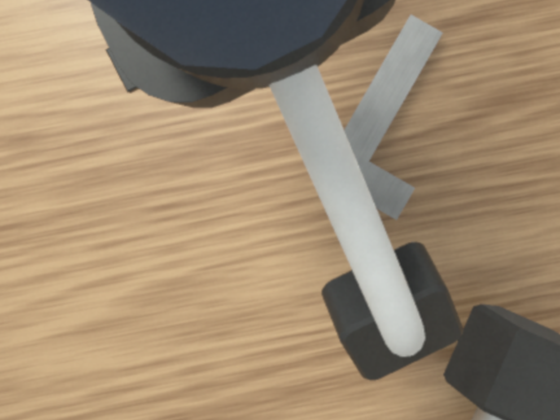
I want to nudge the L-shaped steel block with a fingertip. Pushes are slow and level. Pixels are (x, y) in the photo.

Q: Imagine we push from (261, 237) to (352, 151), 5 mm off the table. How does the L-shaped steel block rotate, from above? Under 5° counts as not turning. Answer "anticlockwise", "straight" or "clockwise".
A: straight
